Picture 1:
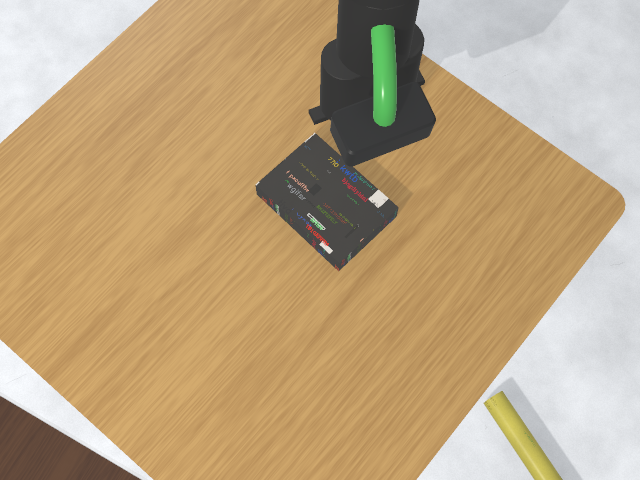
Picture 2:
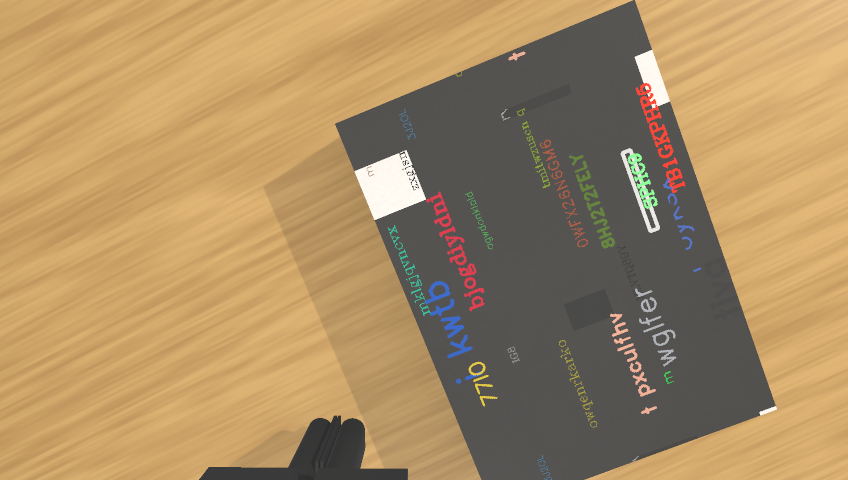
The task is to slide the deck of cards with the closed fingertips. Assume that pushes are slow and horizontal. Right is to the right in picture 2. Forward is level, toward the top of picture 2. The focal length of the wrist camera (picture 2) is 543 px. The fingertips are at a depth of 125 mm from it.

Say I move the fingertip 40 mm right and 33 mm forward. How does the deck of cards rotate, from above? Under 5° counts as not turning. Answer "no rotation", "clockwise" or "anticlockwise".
no rotation

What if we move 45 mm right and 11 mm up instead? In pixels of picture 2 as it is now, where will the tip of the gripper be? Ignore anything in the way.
(545, 461)

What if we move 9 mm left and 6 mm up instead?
(290, 447)
